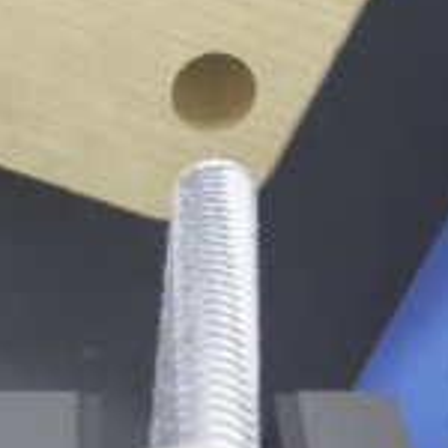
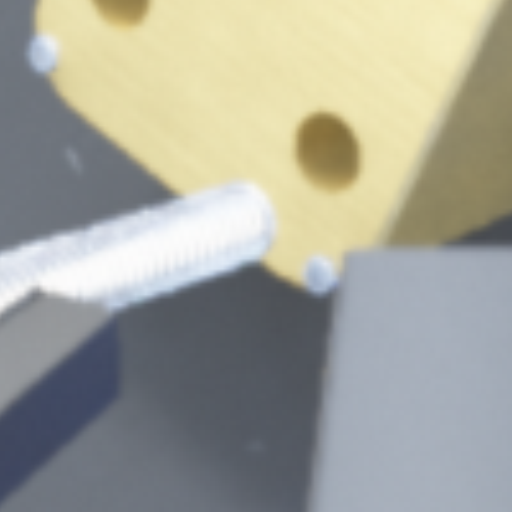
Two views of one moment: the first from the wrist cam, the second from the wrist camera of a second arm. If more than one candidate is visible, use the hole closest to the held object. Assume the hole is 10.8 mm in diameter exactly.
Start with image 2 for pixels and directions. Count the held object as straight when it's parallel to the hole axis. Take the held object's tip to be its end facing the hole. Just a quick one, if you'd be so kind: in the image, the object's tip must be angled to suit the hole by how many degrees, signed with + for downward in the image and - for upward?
-2.1°
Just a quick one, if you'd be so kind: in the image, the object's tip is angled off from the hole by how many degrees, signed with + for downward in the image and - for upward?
+2.1°
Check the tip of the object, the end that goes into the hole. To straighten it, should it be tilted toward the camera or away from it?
Away from it
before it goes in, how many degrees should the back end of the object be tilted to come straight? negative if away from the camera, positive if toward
+2.5°
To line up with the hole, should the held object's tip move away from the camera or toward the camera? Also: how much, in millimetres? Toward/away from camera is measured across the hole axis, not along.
2.8 mm toward
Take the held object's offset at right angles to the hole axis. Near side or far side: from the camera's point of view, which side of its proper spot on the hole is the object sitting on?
Far side
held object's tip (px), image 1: (214, 194)
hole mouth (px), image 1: (213, 93)
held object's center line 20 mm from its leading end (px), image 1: (210, 289)
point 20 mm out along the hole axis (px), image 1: (219, 171)
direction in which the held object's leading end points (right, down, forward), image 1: [0.14, -0.65, 0.74]
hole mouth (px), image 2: (327, 152)
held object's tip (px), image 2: (246, 220)
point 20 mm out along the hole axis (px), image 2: (230, 188)
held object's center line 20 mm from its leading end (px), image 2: (134, 257)
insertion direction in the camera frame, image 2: [0.54, -0.27, 0.80]
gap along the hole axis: 16.2 mm
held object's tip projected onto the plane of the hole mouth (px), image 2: (323, 190)
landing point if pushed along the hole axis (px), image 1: (210, 130)
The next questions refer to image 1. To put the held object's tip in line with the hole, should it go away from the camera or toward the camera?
toward
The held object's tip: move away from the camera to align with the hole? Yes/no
no
